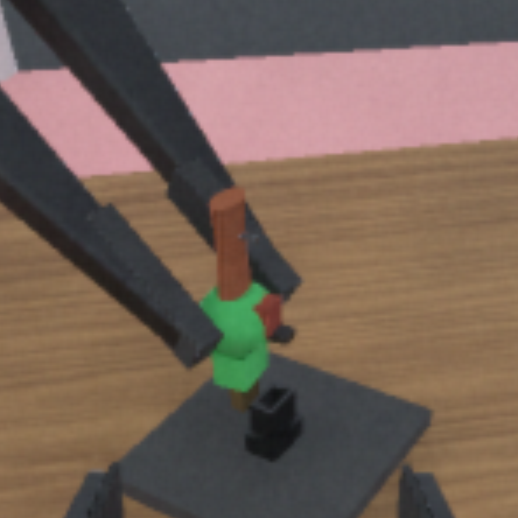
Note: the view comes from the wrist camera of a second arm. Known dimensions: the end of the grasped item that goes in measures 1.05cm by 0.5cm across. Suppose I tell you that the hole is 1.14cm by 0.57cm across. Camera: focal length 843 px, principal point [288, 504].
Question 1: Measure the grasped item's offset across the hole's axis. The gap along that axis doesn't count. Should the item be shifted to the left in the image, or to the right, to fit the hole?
It should be shifted to the right.
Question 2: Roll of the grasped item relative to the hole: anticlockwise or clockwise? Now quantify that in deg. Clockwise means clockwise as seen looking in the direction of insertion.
Hard to tell from this view: somewhere between 19 deg clockwise and 19 deg anticlockwise. I'd look again from closer, or from another side.
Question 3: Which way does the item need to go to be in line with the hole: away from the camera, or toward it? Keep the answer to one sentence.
It needs to go away from the camera.
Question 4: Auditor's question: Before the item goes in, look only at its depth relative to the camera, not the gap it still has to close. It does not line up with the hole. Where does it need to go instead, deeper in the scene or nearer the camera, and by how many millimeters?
Deeper in the scene, 7 mm
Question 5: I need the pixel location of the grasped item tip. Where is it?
[244, 402]
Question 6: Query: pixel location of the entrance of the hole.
[272, 396]
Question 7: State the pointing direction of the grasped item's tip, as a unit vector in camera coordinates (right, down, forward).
[0.03, 0.72, 0.69]
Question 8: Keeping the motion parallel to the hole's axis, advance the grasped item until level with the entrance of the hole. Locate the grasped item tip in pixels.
[244, 412]
